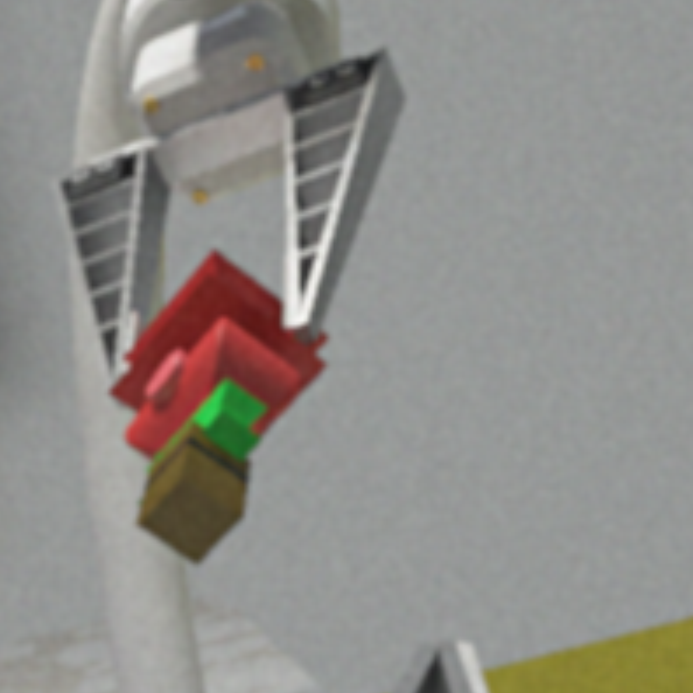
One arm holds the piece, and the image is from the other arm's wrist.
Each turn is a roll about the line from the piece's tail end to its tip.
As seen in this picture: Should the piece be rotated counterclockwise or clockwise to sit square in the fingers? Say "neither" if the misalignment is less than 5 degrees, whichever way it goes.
clockwise

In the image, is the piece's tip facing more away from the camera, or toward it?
toward
